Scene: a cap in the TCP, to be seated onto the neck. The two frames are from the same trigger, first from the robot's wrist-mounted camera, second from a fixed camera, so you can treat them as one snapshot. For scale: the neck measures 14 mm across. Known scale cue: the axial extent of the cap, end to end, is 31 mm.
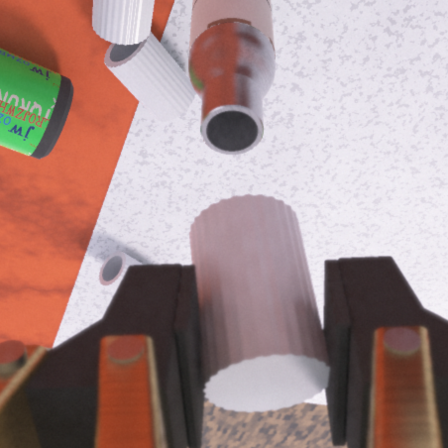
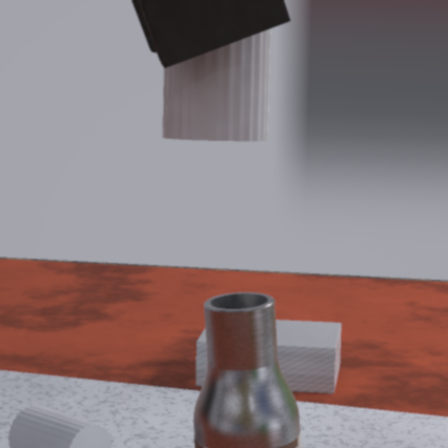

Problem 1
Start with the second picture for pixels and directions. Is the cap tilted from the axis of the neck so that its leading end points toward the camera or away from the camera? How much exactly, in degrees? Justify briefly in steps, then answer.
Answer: Leading end at [215, 139]
10 mm back along its center line: [216, 86]
If it were straight, that would be at [212, 86]
The difference has a component of 0.7 px away from the camera
At about 0.59 px/mm, that's 0.7 / 0.59 = 1.2 mm
Its rear end leans asin(1.2 / 10) = 7° that way, so its leading end points toward the camera
=> toward, 7°

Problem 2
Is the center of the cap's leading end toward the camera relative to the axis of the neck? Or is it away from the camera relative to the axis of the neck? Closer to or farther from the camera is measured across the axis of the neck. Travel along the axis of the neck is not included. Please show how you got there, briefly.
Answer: The second picture: leading end at [215, 139], neck at [239, 301]
The first picture: leading end at [244, 230], neck at [232, 131]
Let g be the gap along the axis, d the offset away from the second picture's camera, and s the offset to the right in the second picture
s ≈ -2.6 mm
In the second picture it looks 31.4 mm out along the axis: 0.96 g + 0.26 d = 31.4
In the first picture it looks 2.2 mm across the axis (right is positive): 1.0 d - 0.05 s = 2.2
Solving: g = 32.1 mm, d = 2.1 mm
=> away

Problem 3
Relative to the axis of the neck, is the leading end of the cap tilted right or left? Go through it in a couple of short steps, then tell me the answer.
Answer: Leading end at [215, 139]
10 mm back along its center line: [216, 86]
If it were straight, that would be at [212, 86]
The difference has a component of 4.5 px right
At about 5.24 px/mm, that's 4.5 / 5.24 = 0.9 mm
Its rear end leans asin(0.9 / 10) = 5° that way, so its leading end points left
=> left
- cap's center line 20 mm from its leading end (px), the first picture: [258, 324]
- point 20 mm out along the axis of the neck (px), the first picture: [232, 195]
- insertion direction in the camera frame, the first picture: [0.00, -0.73, 0.68]
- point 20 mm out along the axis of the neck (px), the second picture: [232, 201]
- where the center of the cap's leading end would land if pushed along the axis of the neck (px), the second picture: [225, 299]
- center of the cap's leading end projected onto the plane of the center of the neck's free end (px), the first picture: [242, 122]

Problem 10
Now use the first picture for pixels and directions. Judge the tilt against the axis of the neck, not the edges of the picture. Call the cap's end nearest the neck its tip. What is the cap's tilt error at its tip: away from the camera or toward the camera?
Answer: The tip is off by 5° toward the camera.

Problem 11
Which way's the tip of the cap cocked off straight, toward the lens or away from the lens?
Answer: Toward

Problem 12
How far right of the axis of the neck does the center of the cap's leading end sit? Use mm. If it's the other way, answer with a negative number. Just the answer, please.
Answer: 2.2

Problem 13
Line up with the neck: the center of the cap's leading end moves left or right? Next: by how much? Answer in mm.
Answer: left, 2.2 mm
